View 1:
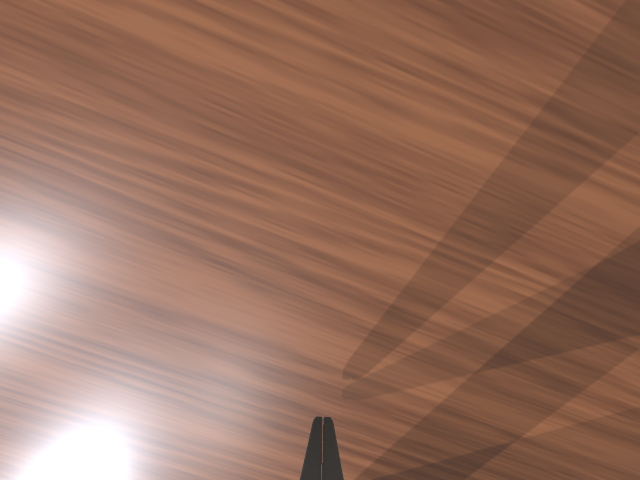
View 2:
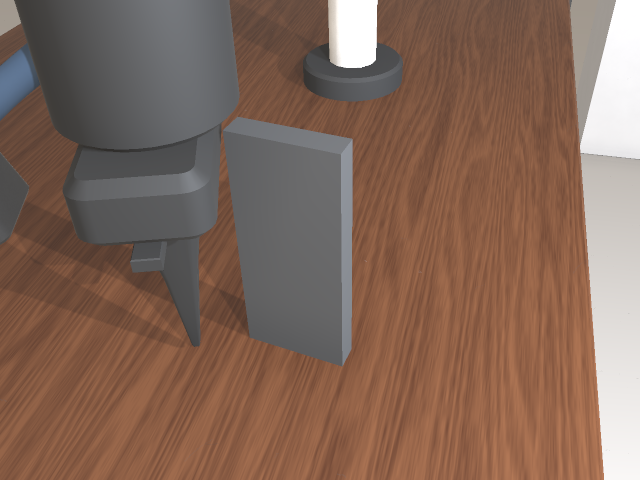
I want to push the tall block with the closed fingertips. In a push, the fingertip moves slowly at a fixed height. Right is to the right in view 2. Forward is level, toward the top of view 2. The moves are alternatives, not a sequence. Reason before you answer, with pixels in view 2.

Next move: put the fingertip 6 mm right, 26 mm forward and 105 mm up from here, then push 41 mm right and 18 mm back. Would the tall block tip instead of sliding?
Center of mass: (294, 251)
Path: (185, 144) to (273, 163)
The push is 111 mm up, and the edge of the base is 27 mm past the center of mass.
Tipping takes table friction over about 0.2, and most tables have more.
Answer: Yes

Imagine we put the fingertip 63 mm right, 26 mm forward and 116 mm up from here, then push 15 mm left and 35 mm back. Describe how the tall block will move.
Center of mass: (294, 251)
Path: (308, 120) to (269, 162)
The push is 123 mm up, and the edge of the base is 7 mm past the center of mass.
Tipping takes table friction over about 0.1, and most tables have more.
Answer: It starts to tip over.

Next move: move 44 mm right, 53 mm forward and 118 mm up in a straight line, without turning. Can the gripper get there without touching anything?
Path of the gripper's tip: (196, 343) to (269, 91)
Height above the table: 6 mm to 124 mm
After 6 mm, the body of the gripper hits the tall block at (223, 135).
Answer: No
